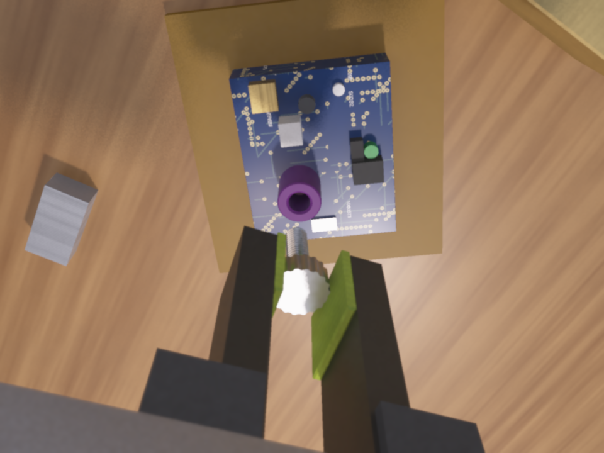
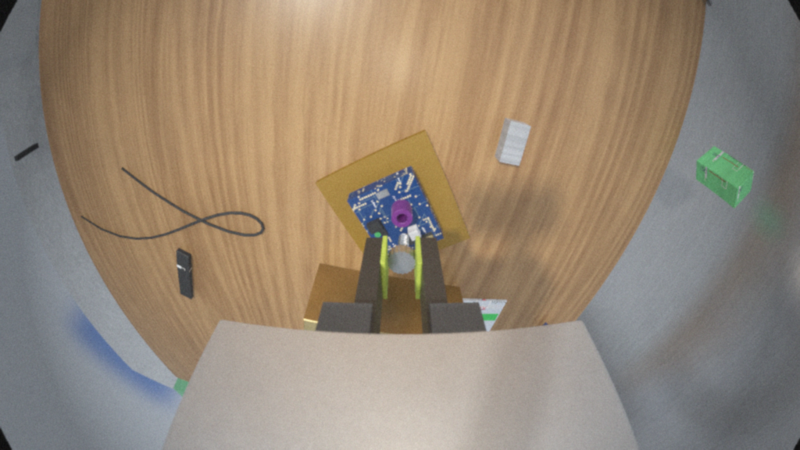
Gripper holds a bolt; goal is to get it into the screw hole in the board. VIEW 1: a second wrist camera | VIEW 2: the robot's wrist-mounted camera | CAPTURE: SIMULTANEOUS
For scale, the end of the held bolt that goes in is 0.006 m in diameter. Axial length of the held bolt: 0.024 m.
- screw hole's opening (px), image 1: (299, 203)
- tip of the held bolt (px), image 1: (296, 235)
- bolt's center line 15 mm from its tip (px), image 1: (298, 269)
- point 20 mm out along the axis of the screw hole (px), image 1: (298, 236)
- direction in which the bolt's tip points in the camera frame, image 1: [-0.05, -0.56, 0.83]
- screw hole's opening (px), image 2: (402, 218)
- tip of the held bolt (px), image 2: (403, 237)
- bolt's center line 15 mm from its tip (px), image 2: (402, 252)
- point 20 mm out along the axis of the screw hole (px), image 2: (402, 237)
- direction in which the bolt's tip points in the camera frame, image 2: [0.06, -0.51, 0.86]
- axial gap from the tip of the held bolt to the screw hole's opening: 20.1 mm
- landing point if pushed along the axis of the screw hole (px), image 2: (403, 219)
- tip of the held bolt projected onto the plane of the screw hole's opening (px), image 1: (297, 202)
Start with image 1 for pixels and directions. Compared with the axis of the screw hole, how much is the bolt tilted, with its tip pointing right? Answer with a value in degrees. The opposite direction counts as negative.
-4
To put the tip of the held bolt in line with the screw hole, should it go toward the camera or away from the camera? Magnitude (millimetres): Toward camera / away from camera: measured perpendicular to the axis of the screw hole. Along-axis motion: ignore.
0.2 mm away
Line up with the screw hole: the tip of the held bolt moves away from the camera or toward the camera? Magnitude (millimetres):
0.2 mm away
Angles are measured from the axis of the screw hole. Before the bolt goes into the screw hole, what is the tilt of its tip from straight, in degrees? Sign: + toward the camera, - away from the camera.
+5°
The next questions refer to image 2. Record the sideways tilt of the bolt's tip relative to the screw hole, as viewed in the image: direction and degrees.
Right, 5°
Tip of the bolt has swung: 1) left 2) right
2
